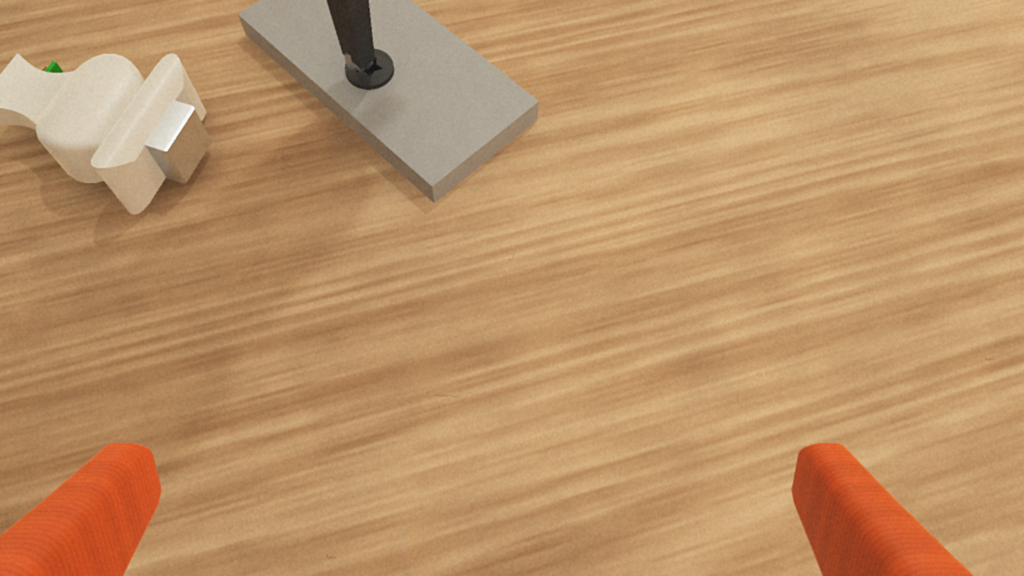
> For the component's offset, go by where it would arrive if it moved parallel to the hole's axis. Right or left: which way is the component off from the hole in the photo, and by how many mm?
Left, 2.7 mm
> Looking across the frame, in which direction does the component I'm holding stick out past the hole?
To the left.
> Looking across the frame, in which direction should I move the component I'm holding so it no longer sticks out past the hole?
To the right.
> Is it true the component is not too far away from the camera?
Yes
